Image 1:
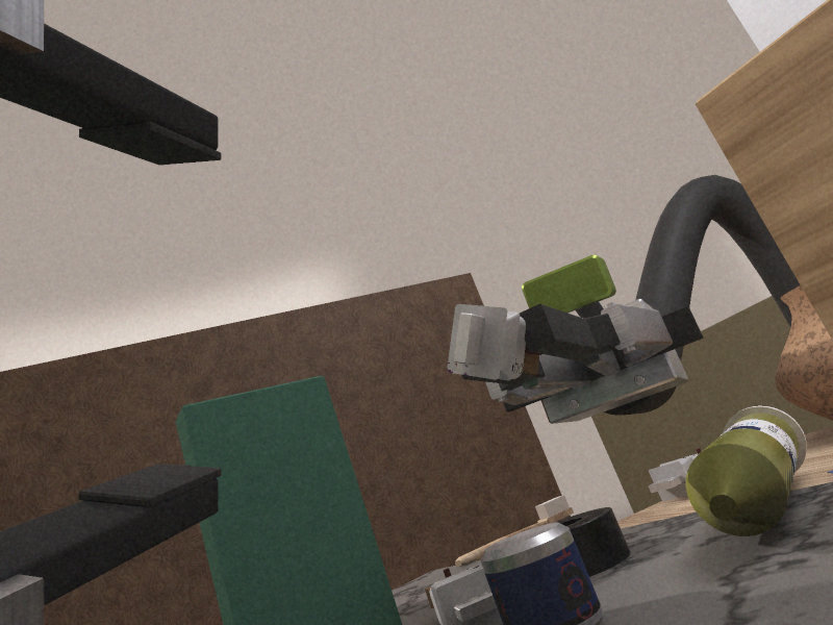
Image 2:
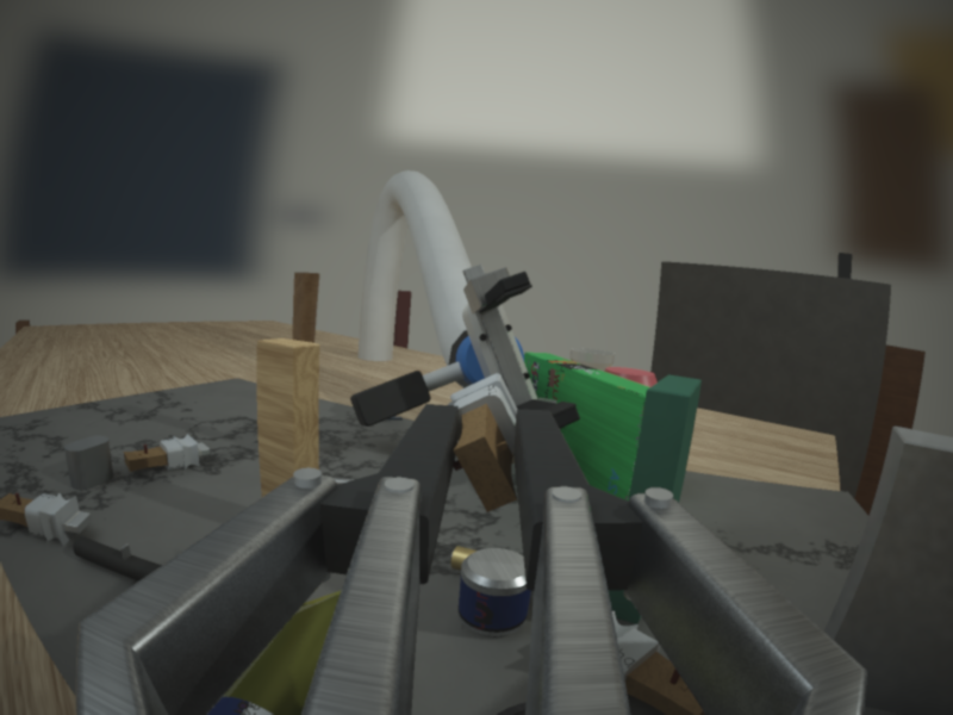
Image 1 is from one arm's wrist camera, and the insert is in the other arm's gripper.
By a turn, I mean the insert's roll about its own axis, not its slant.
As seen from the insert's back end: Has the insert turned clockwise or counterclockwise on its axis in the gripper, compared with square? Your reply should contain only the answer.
Counterclockwise
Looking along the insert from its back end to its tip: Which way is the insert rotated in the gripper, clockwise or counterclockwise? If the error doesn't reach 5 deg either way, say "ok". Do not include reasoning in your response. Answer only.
Counterclockwise
